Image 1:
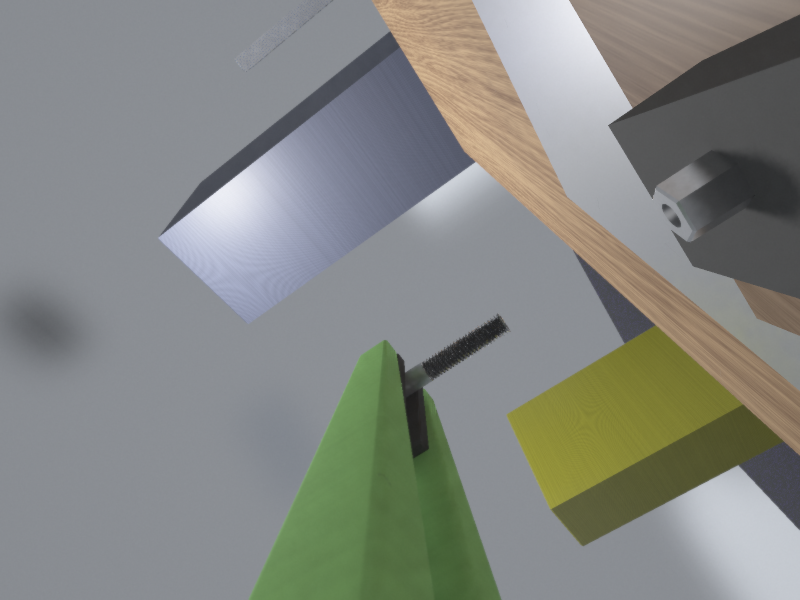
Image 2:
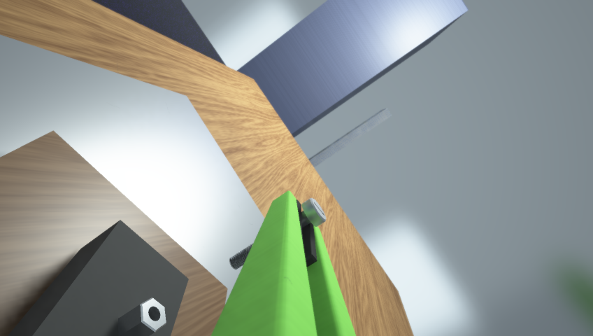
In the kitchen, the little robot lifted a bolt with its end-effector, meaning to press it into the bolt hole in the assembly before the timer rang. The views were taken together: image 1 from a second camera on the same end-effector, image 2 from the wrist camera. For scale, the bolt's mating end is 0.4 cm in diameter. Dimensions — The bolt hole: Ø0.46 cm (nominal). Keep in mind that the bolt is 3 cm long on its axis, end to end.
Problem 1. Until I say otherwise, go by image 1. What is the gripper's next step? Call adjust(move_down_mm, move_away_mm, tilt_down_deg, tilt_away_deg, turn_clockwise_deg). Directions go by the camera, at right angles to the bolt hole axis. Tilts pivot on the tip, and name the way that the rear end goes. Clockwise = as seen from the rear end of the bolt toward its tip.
adjust(0.0, 0.1, 0, 0, 0)
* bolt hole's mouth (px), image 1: x=671, y=215
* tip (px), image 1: x=504, y=322
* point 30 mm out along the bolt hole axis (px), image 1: x=511, y=317
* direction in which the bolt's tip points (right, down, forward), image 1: [0.81, -0.55, -0.18]
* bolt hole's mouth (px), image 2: x=154, y=313
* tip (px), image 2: x=233, y=263
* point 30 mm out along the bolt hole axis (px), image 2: x=229, y=265
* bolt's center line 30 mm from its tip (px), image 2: x=317, y=209
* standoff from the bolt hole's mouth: 31.5 mm
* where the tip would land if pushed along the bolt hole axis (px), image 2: x=154, y=313
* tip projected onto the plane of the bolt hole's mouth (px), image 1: x=671, y=215
